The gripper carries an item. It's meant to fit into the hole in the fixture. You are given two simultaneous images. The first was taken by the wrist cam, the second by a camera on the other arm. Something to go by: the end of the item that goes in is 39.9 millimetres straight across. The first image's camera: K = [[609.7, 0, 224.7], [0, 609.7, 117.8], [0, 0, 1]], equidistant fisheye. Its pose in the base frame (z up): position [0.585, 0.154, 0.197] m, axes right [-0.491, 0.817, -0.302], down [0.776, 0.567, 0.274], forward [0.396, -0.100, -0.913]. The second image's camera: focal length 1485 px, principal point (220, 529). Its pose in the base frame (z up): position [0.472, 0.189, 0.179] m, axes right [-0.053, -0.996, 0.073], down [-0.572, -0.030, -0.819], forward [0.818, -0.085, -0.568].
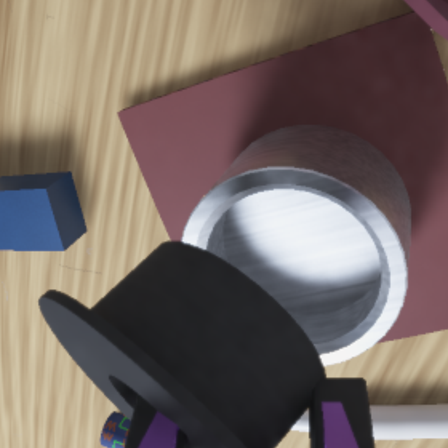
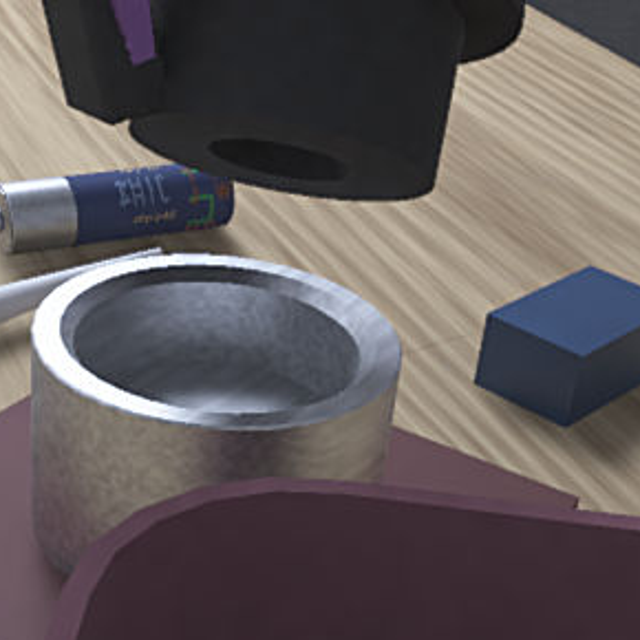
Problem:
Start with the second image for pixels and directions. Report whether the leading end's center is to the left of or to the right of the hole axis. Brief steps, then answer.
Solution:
Leading end at (280, 160), hole at (218, 332)
Gap along the axis ≈ 25.6 mm
Pushed straight in, it lands at (263, 338)
Its miss has a component of 45.2 px to the right
Scale that way ≈ 7.23 px/mm
Offset = 45.2 / 7.23 = 6.3 mm
Answer: right
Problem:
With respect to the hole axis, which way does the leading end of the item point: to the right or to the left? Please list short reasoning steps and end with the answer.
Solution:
Leading end at (280, 160)
10 mm back along its center line: (295, 83)
If it were straight, that would be at (288, 83)
The difference has a component of 7.9 px to the right
At about 7.91 px/mm, that's 7.9 / 7.91 = 1.0 mm
Its tail end leans asin(1.0 / 10) = 6° that way, so its leading end points to the left
Answer: left
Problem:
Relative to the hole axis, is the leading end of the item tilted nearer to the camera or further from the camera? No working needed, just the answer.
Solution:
nearer
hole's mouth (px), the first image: (289, 277)
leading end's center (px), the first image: (235, 323)
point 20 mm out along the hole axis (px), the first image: (266, 329)
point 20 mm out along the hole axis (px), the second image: (229, 195)
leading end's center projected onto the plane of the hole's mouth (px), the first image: (269, 257)
